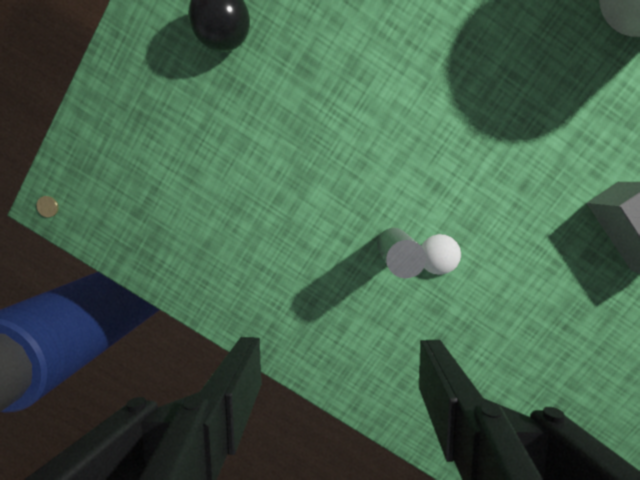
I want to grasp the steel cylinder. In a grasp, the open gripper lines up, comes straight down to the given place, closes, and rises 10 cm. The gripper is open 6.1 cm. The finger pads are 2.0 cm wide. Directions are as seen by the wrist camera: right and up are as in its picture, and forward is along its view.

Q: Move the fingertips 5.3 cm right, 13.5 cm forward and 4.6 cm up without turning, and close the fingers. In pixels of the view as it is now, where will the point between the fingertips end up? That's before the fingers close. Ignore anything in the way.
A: [400, 241]

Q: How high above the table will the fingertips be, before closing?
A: 2.9 cm

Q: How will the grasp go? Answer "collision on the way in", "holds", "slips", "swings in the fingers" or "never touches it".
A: holds
